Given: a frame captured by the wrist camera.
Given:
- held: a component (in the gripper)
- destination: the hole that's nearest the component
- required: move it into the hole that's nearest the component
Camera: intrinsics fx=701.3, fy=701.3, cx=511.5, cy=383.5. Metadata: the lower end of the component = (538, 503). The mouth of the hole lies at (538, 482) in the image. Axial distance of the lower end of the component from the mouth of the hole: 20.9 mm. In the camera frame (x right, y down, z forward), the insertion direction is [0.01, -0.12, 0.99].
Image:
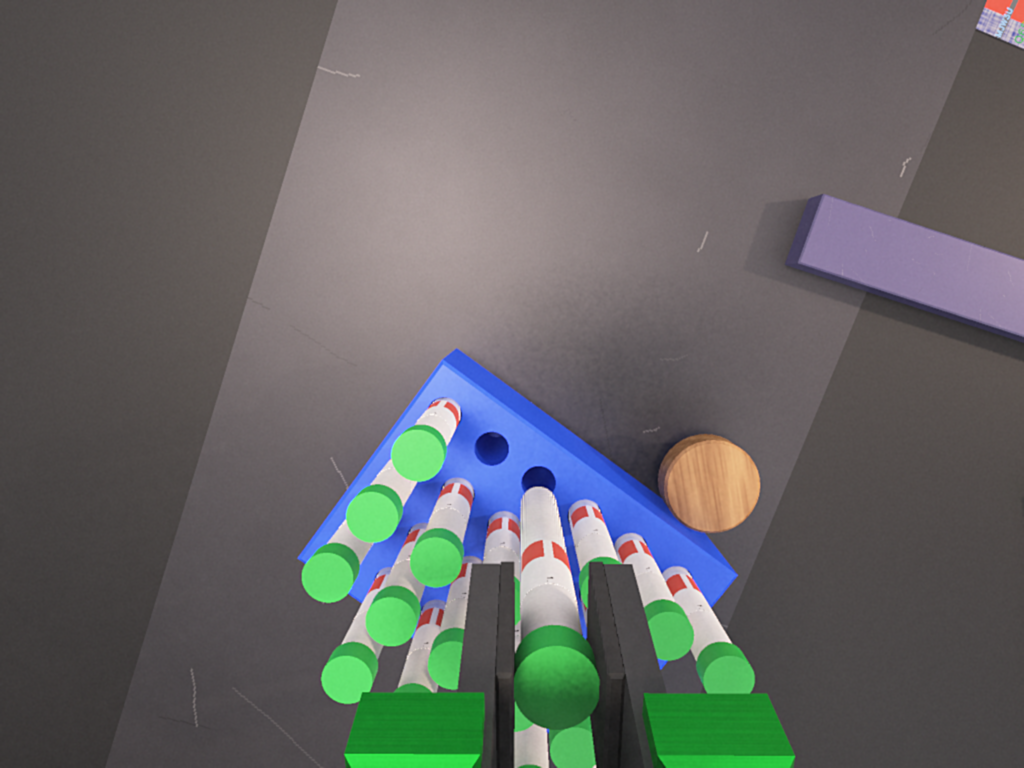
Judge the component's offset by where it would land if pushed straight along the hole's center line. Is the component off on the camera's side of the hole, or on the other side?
the other side
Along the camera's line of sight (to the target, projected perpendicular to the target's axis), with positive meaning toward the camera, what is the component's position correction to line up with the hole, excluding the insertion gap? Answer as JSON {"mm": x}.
{"mm": 1}
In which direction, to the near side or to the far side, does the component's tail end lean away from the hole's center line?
near side
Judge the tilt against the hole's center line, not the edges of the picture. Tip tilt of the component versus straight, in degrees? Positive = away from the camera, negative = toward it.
+3°
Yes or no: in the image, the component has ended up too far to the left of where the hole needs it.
Yes
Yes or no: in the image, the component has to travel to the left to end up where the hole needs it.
No
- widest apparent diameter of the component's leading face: 32 px
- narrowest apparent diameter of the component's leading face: 31 px
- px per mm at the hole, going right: 3.1
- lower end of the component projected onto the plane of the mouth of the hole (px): (536, 484)
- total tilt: 3°
